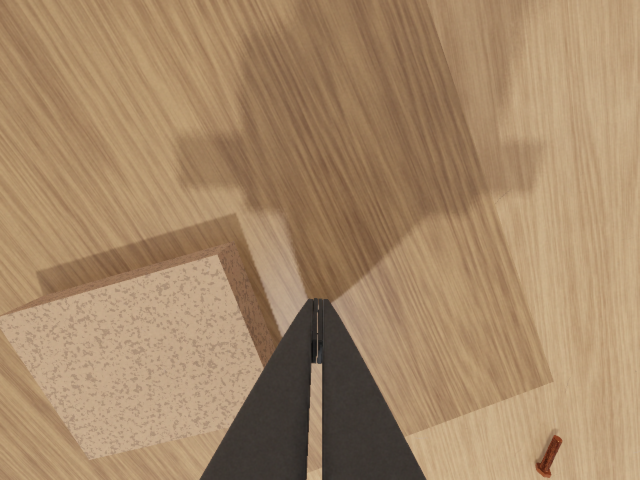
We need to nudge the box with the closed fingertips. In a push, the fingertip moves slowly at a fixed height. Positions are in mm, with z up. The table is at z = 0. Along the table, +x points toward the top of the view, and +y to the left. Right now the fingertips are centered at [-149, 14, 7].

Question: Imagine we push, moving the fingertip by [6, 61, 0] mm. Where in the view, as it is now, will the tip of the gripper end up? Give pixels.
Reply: [184, 295]

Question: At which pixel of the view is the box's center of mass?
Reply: [159, 353]

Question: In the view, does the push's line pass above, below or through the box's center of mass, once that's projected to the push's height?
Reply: Above it

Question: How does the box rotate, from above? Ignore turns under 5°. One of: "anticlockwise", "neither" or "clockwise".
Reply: anticlockwise
